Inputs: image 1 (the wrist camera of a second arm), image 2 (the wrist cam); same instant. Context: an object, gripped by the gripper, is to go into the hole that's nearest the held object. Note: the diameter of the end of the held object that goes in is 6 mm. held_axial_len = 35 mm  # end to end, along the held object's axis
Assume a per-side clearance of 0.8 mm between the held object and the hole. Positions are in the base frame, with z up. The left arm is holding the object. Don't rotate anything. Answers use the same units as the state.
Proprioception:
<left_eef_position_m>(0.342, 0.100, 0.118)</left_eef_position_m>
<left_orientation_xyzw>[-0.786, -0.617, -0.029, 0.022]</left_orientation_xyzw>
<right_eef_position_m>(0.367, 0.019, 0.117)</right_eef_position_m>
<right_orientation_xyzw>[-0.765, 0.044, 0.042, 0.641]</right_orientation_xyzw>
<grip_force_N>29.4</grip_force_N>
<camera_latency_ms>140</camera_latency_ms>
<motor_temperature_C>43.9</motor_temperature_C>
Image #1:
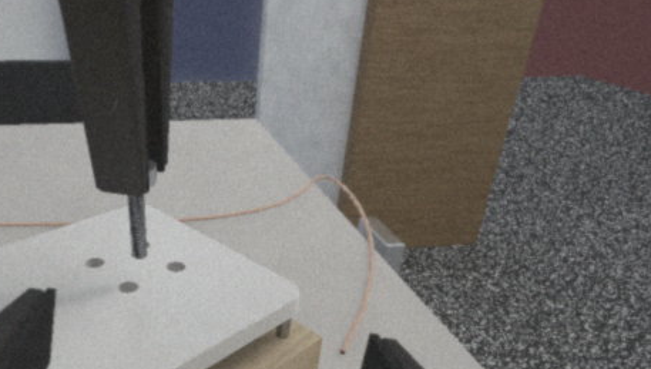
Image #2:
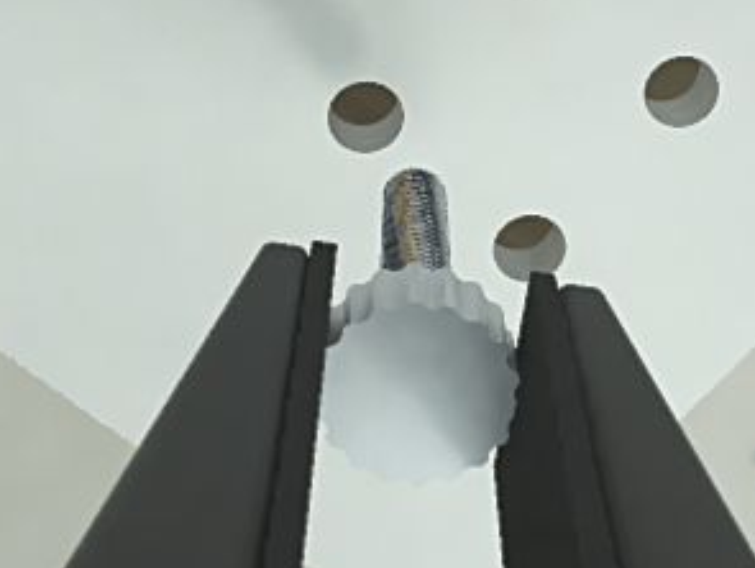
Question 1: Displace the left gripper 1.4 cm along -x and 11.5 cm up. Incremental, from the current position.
(-0.014, 0.000, 0.115)
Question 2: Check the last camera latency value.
140 ms
